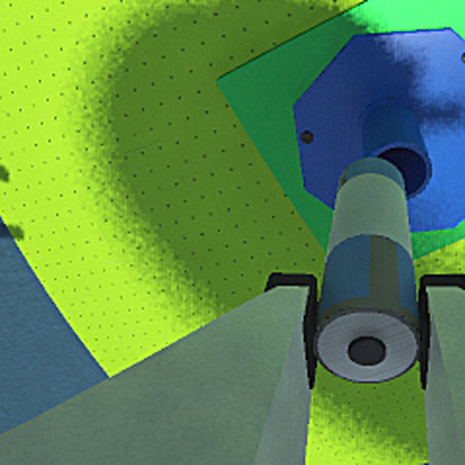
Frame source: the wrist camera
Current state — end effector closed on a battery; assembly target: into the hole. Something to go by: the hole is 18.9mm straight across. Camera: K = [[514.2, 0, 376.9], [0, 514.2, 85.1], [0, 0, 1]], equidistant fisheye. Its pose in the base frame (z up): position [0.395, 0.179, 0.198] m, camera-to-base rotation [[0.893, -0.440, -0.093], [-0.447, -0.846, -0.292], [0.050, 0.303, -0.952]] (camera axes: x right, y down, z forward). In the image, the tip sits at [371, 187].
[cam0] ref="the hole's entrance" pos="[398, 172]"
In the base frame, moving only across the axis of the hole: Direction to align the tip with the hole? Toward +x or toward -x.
+x
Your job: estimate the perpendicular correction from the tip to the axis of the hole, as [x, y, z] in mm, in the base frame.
[4.8, -12.6, 0.0]
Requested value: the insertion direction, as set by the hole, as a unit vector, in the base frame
[0.00, 0.00, -1.00]
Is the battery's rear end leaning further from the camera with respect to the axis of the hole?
No
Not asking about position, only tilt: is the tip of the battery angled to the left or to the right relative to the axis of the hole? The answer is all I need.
Right
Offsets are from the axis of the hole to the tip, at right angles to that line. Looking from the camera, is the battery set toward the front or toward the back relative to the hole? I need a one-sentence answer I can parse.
It is set toward the front.
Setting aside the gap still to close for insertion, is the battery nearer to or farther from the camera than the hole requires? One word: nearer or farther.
nearer
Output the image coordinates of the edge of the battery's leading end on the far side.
[375, 216]
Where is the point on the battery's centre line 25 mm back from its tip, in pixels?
[370, 232]
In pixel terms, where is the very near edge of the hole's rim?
[395, 147]
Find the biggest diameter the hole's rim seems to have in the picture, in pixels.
57
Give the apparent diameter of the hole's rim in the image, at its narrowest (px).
50
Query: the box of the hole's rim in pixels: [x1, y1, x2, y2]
[370, 147, 426, 197]
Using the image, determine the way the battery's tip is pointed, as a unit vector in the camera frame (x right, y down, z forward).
[0.00, -0.24, 0.97]
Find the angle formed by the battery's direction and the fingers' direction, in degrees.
0.9
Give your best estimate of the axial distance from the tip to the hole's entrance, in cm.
2.58
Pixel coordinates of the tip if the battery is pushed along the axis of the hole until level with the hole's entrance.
[368, 148]
